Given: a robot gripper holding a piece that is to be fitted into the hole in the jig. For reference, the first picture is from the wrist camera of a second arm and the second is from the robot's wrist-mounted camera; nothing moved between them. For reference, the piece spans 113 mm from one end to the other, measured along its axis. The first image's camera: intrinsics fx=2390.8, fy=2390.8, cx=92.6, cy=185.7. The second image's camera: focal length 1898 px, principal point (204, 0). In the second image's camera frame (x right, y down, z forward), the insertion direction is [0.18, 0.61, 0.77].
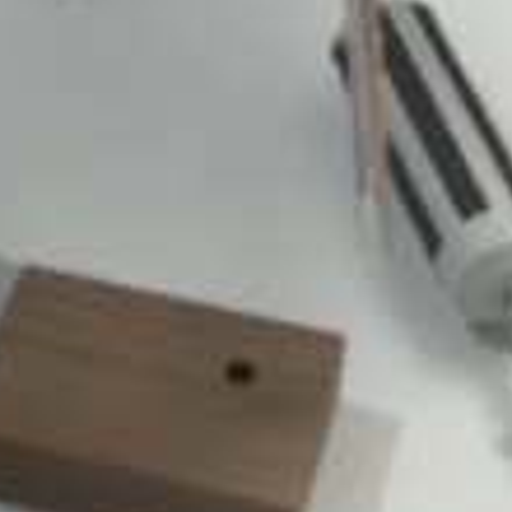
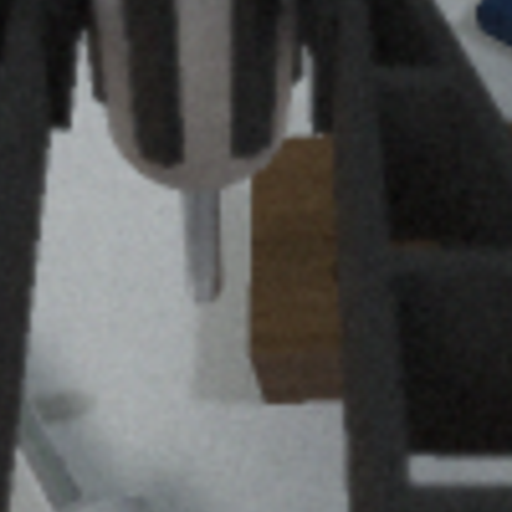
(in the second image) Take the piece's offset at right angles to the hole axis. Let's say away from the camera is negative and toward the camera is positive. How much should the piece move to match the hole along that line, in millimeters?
-8 mm
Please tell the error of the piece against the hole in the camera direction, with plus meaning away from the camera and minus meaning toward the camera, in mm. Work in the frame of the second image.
-8 mm
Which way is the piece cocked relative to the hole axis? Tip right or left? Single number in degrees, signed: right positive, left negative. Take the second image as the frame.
-7
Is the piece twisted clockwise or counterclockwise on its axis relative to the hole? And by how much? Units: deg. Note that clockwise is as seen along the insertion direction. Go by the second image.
Can't tell exactly from this view: somewhere between 25° clockwise and 16° counterclockwise. I'd look again from closer, or from another side.
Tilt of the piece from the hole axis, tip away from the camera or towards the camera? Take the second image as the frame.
Away
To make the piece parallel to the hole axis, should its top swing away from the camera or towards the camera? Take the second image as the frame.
Away
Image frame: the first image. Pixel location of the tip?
(375, 249)
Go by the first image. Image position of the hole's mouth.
(240, 372)
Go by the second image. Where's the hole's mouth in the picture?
(348, 269)
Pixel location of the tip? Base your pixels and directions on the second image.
(203, 289)
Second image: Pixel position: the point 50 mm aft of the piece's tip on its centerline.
(198, 117)
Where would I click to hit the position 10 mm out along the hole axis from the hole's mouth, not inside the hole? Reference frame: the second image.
(339, 229)
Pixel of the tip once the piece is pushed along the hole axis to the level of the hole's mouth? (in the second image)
(229, 359)
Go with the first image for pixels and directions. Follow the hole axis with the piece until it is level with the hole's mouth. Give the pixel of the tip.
(364, 335)
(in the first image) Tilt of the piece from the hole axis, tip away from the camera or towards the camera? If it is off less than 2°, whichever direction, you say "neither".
Towards
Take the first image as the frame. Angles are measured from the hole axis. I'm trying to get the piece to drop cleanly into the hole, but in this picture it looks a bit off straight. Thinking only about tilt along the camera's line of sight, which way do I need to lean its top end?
Toward the camera
